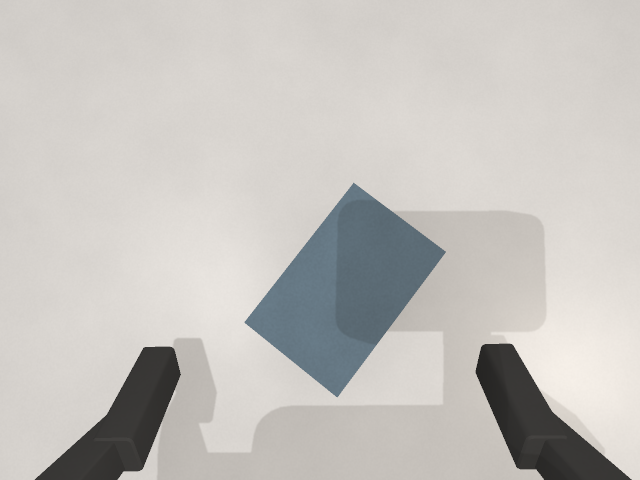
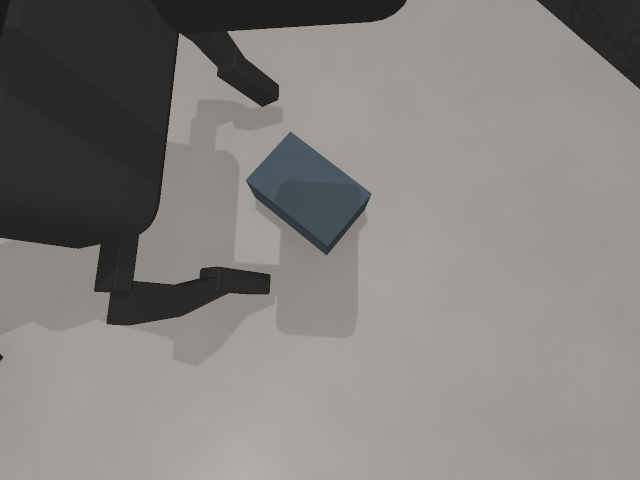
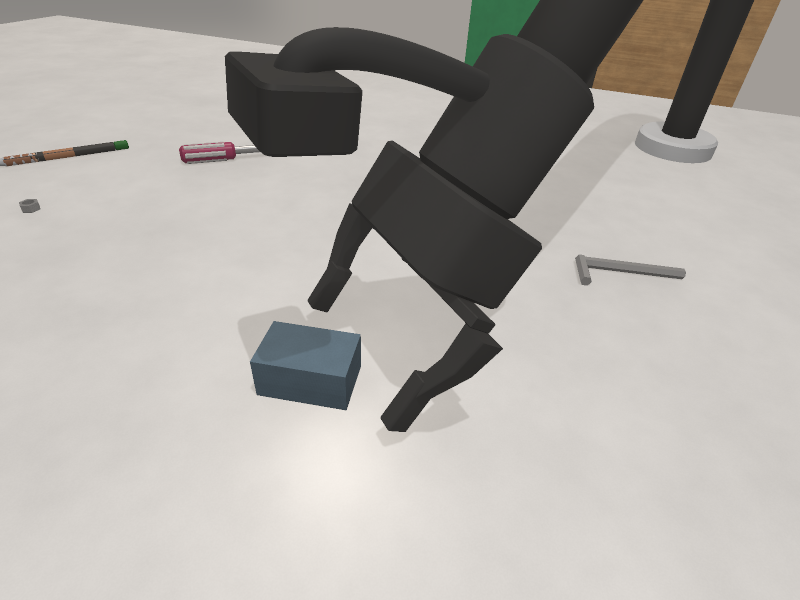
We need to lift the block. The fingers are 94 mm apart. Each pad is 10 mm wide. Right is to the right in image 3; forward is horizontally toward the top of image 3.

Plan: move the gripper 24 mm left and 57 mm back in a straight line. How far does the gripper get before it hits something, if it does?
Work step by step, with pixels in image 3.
Path of the gripper's tip: (350, 358) to (291, 441)
Height above the table: 13 mm to 13 mm
After 28 mm, a finger hits the block at (288, 335).
Answer: About 28 mm
